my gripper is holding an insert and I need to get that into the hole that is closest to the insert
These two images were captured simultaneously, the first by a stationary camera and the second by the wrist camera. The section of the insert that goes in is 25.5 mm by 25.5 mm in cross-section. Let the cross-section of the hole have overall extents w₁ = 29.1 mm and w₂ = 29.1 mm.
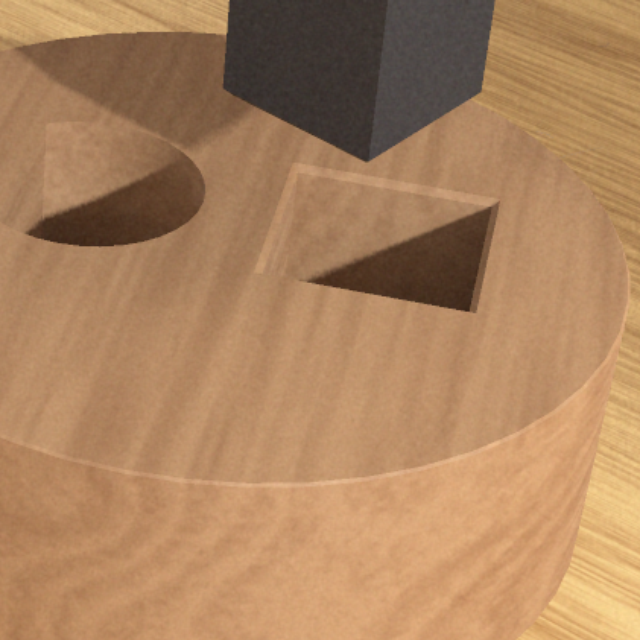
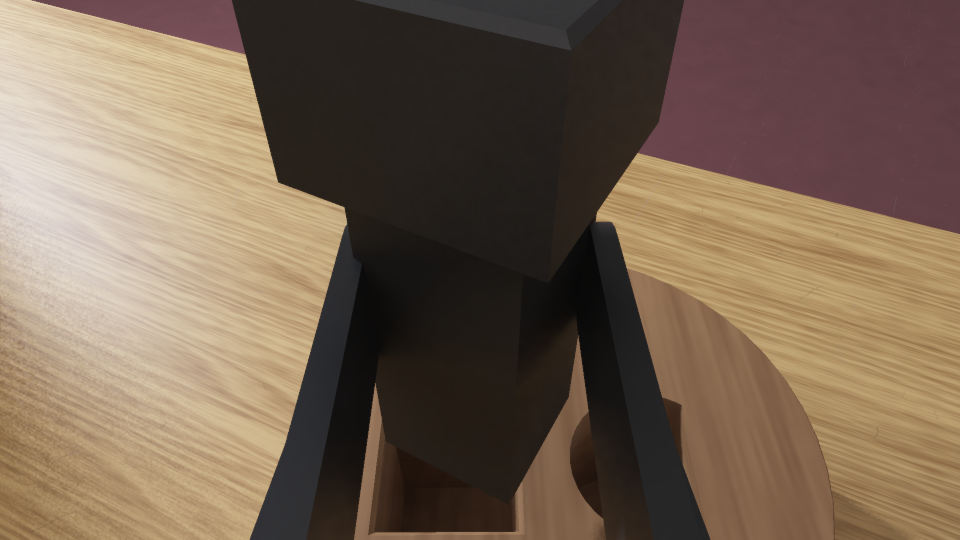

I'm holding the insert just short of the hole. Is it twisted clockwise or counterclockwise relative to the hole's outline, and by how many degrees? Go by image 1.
Clockwise, 29 degrees.
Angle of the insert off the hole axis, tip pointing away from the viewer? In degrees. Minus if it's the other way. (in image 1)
2
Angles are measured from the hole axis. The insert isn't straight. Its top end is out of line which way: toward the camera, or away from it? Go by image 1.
toward
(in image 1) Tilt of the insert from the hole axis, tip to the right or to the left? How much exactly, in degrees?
Right, 1°
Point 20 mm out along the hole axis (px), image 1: (399, 111)
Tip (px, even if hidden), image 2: (479, 422)
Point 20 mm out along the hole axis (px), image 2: (443, 412)
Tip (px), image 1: (351, 97)
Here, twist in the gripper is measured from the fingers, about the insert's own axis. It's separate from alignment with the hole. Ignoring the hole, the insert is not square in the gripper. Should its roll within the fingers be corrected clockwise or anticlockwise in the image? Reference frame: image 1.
Anticlockwise
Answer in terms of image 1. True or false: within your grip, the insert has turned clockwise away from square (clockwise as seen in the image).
True
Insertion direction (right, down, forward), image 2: [0.01, 0.70, 0.71]
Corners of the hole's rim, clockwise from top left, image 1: (298, 166), (493, 201), (469, 308), (262, 270)
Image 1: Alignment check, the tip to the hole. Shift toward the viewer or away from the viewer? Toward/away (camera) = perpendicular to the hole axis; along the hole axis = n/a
Toward
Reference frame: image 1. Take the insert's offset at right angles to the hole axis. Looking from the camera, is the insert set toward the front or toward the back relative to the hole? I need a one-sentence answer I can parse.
It is set toward the back.
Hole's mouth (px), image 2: (448, 463)
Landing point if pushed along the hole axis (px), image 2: (481, 472)
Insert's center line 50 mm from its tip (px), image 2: (479, 217)
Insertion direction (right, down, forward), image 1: [-0.08, 0.79, 0.60]
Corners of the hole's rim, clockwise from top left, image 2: (387, 405), (514, 404), (519, 529), (373, 530)
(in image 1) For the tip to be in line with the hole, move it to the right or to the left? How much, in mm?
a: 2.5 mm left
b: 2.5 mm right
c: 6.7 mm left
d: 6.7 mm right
d
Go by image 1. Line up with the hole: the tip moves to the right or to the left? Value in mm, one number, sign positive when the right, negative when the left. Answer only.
6.7
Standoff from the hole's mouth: 19.7 mm
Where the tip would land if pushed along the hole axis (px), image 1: (335, 218)
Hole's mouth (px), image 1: (380, 234)
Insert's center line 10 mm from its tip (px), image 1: (358, 34)
